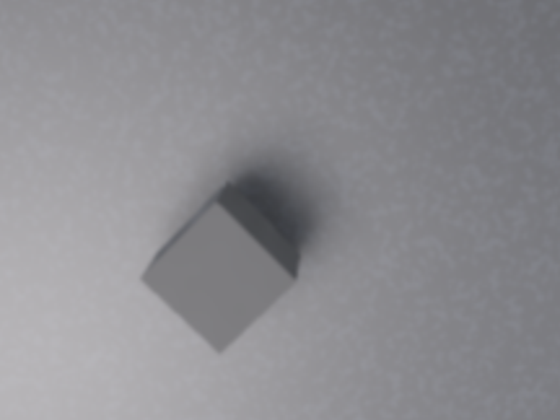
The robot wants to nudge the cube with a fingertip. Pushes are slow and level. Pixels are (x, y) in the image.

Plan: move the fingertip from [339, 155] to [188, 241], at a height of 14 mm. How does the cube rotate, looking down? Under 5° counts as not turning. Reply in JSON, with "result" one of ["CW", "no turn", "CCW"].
{"result": "CCW"}
